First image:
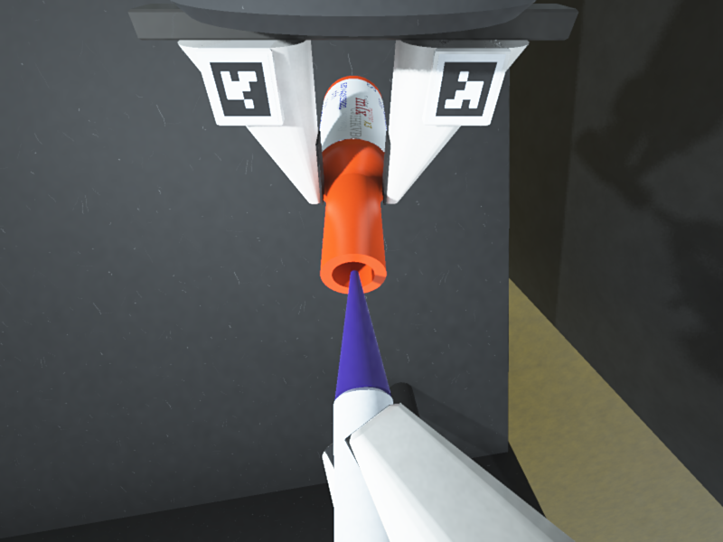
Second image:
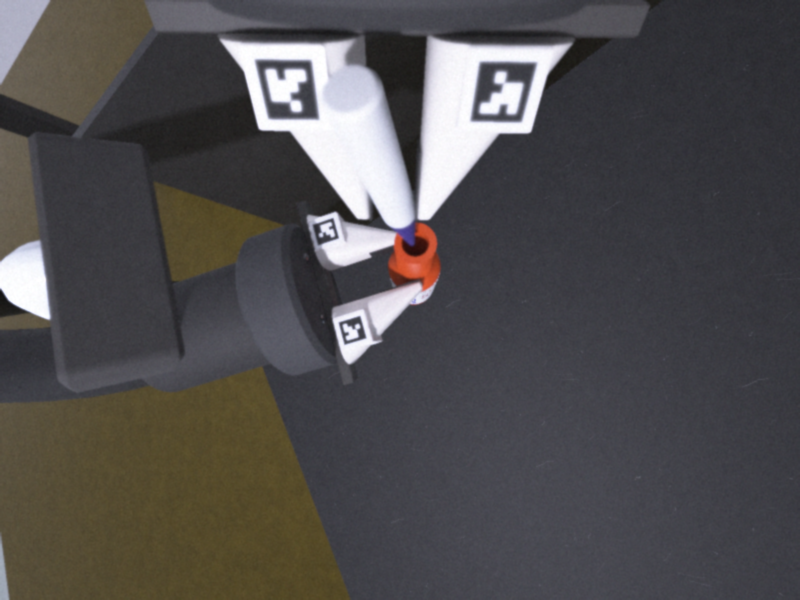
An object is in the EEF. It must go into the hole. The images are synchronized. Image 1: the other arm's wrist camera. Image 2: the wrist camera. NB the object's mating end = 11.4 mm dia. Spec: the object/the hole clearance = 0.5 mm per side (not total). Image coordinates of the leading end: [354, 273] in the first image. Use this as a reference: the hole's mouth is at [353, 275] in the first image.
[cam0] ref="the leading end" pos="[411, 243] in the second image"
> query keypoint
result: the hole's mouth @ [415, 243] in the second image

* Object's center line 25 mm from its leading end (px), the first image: [359, 351]
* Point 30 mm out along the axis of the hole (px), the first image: [353, 380]
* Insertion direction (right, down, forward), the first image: [0.00, -0.76, 0.65]
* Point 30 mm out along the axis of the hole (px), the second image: [416, 219]
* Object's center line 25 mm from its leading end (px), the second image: [403, 223]
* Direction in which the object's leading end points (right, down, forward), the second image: [0.18, 0.16, 0.97]
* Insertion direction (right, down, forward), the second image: [0.06, 0.16, 0.99]
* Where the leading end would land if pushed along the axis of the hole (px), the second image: [411, 243]
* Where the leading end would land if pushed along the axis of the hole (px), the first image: [354, 272]
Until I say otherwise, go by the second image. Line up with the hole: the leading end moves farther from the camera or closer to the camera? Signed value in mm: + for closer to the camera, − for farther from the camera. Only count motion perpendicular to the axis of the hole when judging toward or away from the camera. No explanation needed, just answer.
0
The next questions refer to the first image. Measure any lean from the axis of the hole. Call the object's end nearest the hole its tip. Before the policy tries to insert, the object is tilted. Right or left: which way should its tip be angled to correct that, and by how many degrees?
Right, 3 degrees
